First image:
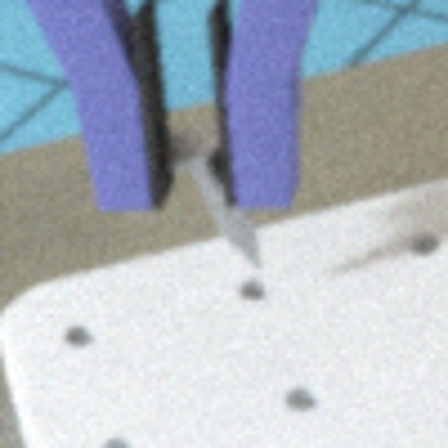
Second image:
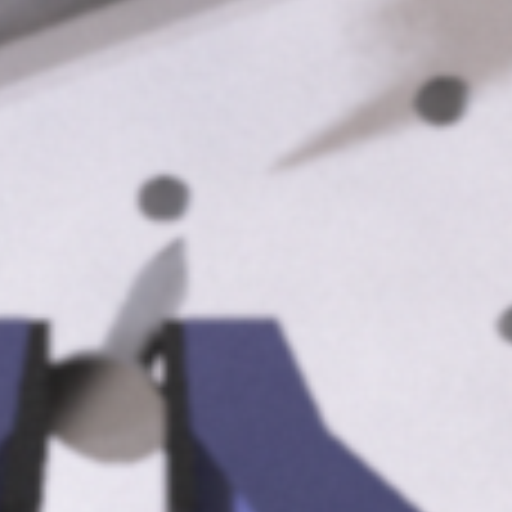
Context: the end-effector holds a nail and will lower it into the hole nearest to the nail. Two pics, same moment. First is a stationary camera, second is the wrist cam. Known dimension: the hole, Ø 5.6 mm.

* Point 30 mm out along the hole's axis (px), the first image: [231, 135]
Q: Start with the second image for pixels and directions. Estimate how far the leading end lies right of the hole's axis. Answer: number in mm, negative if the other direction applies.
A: +1.6
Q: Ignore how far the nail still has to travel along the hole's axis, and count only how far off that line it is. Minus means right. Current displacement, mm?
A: -1.6 mm
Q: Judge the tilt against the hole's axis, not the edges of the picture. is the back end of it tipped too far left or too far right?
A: left
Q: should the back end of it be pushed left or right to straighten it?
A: right
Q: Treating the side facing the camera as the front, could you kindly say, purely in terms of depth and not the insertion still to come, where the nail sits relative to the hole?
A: Behind it
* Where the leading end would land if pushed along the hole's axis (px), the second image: [181, 210]
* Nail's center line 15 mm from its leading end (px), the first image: [222, 196]
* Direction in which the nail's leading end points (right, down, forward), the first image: [0.37, 0.79, 0.50]
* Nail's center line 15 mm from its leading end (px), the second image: [139, 331]
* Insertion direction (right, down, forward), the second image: [0.00, -0.52, 0.85]
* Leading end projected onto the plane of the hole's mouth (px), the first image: [263, 294]
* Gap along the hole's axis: 5.0 mm
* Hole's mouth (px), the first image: [254, 289]
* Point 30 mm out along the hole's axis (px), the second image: [170, 397]
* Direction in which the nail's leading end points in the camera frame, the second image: [0.28, -0.50, 0.82]
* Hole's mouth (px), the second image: [164, 199]
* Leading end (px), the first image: [260, 269]
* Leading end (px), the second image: [182, 238]
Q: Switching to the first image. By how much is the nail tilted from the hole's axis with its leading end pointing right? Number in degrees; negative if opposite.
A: +16
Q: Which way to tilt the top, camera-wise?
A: Toward the camera.
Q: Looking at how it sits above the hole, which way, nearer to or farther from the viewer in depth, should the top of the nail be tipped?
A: Toward the viewer
